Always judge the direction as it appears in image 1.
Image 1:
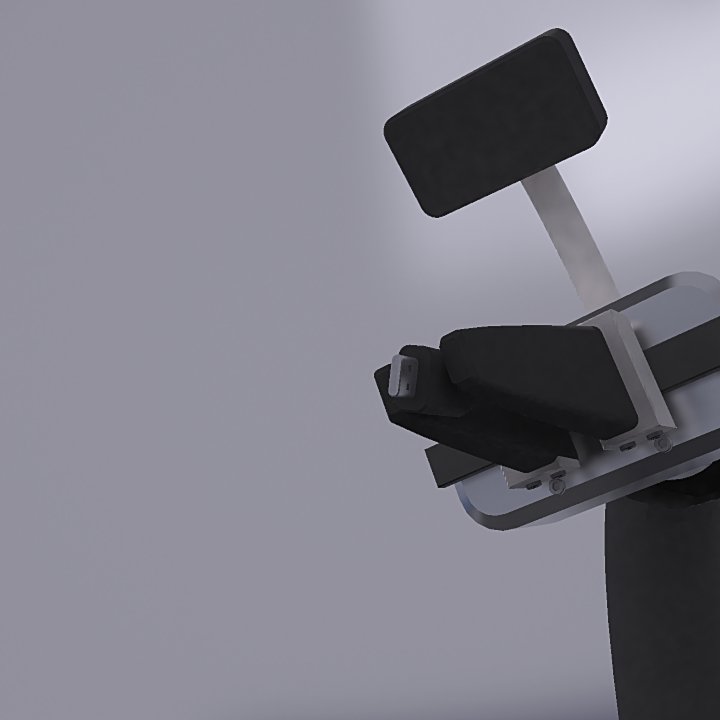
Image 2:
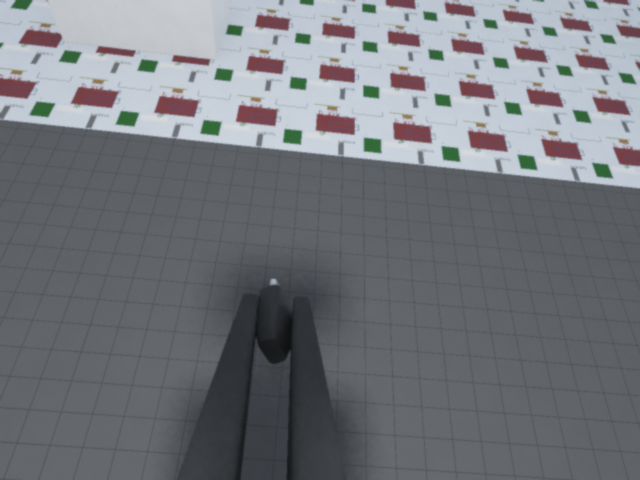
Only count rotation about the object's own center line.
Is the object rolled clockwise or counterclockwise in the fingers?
clockwise
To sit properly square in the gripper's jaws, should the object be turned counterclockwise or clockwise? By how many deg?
counterclockwise, 29°
